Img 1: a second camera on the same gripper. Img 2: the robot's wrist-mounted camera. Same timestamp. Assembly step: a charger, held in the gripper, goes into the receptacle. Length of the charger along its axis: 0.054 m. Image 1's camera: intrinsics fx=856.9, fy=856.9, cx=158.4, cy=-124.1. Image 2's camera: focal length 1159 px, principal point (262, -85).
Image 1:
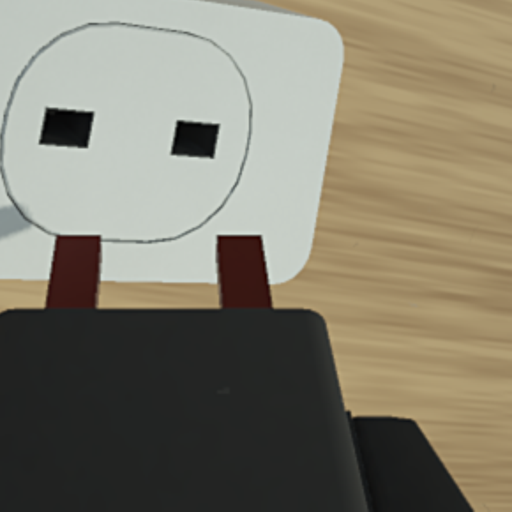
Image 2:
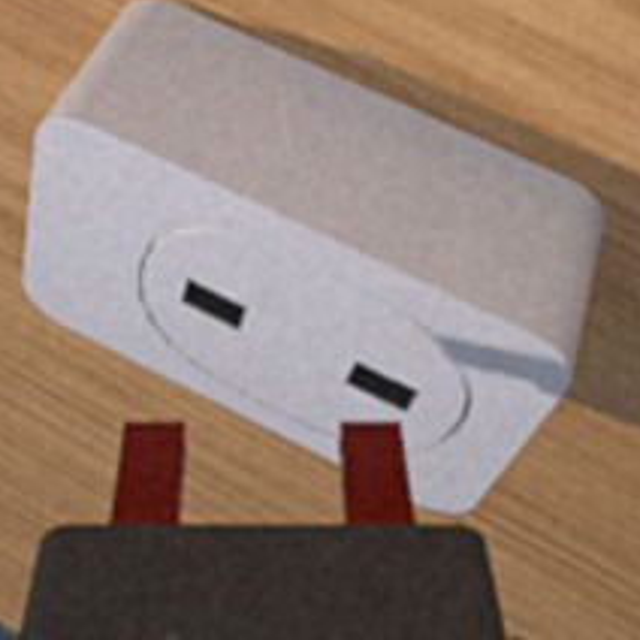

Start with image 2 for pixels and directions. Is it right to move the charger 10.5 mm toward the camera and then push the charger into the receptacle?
No. That move goes the wrong way. Tilt the charger's tail end 17 degrees left and 24 degrees away from the camera, pivoting on its tip. Turn it 15 degrees clockwise, as seen from its tail end. Move the charger 10.5 mm away from the camera. Then slide it straight in.
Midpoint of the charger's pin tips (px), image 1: (158, 243)
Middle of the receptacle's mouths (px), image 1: (133, 133)
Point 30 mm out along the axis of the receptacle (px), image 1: (217, 203)
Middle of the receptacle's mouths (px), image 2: (296, 345)
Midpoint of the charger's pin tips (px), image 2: (262, 432)
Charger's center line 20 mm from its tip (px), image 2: (262, 606)
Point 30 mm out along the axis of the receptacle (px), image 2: (190, 595)
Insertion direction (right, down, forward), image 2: [0.38, -0.57, 0.73]
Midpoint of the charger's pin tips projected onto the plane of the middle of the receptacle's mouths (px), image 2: (317, 302)
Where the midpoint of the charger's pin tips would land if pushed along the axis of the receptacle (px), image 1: (118, 200)
